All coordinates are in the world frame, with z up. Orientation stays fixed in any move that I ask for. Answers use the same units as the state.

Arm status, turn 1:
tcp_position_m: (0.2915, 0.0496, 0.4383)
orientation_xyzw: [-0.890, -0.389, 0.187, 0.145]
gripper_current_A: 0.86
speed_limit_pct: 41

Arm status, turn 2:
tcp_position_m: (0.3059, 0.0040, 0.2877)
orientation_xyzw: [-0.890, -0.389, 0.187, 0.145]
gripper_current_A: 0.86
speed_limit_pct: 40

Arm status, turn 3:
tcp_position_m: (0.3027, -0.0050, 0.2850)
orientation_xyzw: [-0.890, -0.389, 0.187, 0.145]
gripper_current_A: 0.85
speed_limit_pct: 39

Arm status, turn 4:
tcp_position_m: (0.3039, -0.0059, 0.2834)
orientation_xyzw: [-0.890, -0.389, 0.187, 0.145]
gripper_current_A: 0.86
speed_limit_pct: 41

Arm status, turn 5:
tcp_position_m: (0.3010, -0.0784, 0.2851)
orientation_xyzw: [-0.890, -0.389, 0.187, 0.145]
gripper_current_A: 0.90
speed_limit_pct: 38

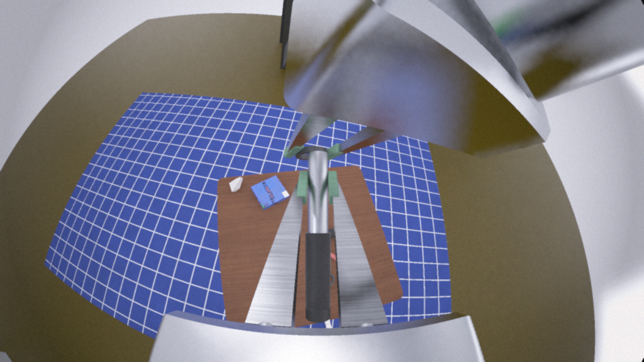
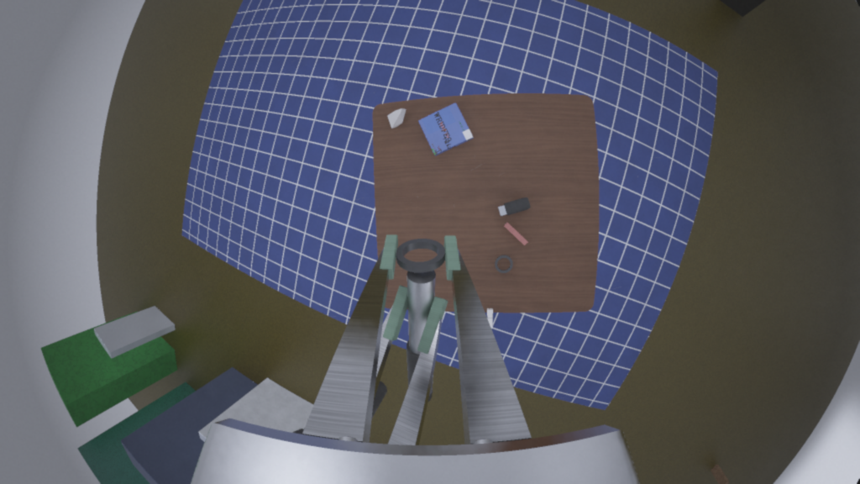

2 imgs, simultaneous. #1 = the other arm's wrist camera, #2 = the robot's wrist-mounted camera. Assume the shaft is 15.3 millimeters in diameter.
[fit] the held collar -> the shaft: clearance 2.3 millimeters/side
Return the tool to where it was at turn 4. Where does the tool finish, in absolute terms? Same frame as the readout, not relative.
(0.3039, -0.0059, 0.2834)

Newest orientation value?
[-0.890, -0.389, 0.187, 0.145]
